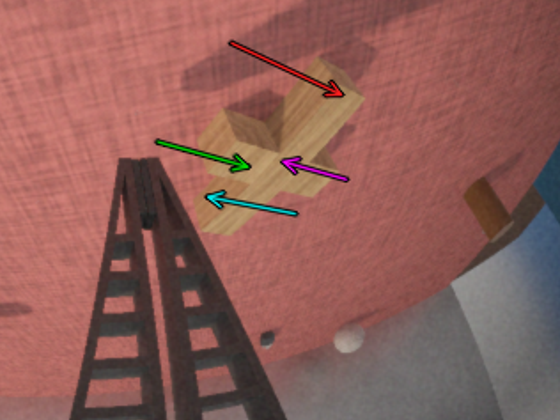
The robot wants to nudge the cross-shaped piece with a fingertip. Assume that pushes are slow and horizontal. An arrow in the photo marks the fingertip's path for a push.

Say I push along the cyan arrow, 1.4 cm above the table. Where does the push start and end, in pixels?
From (295, 213) to (208, 197)

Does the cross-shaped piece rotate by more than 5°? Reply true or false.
true
